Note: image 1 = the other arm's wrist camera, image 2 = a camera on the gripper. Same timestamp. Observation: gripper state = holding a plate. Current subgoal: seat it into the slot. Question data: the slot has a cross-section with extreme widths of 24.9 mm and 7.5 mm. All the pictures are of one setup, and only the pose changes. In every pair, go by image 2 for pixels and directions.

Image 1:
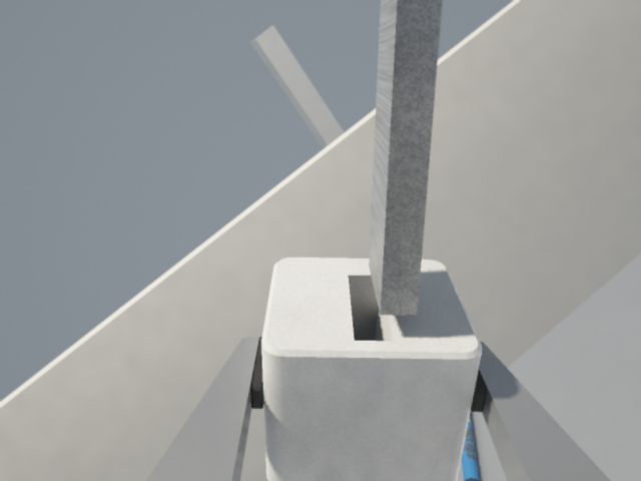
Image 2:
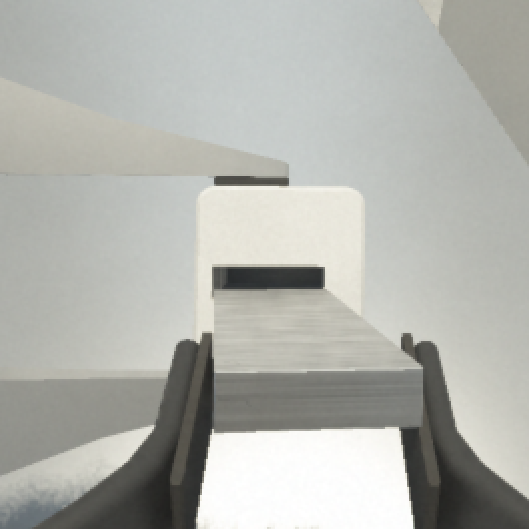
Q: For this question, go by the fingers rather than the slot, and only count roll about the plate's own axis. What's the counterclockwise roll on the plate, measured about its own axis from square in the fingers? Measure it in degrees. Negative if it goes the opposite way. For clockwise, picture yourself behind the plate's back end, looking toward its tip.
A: 0.0
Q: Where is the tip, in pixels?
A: [270, 305]
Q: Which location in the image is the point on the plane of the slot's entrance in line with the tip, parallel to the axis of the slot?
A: [271, 302]

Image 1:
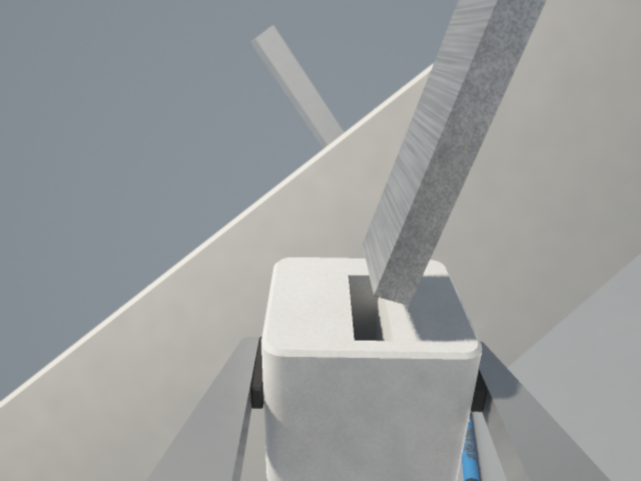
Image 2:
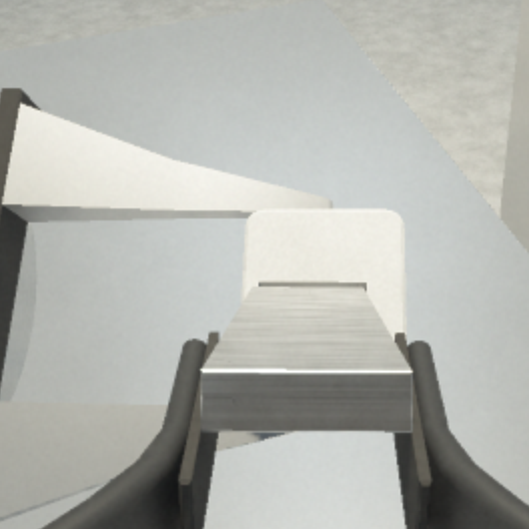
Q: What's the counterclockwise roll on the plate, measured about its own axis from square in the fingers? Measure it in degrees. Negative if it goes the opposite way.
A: 0.0
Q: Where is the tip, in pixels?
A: [307, 303]
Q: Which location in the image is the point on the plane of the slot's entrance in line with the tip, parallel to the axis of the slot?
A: [310, 309]

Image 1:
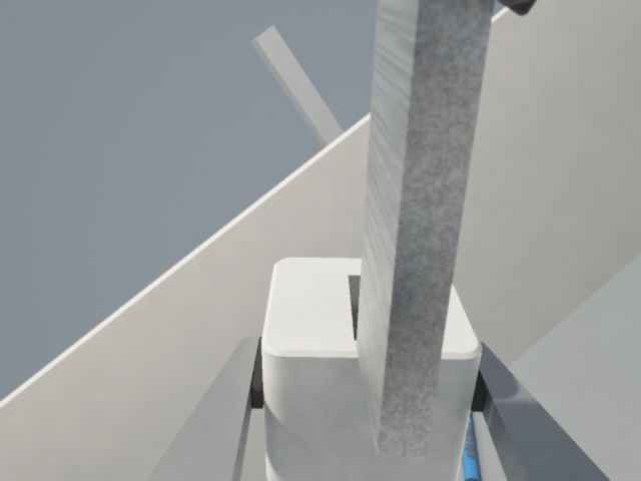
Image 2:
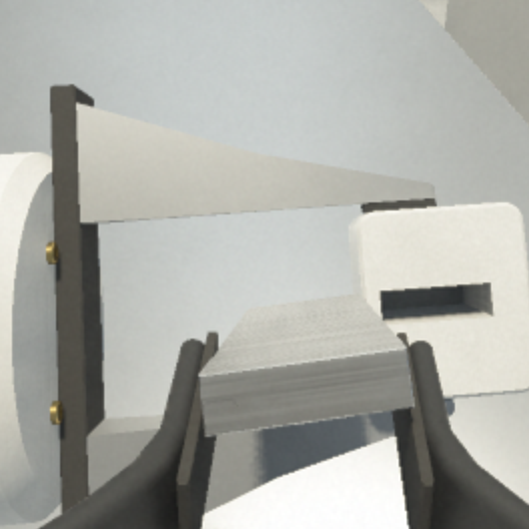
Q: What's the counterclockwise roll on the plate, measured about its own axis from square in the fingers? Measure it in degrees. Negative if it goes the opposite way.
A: 7.9
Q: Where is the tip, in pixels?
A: [306, 316]
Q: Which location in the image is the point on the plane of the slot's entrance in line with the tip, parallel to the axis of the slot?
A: [306, 315]
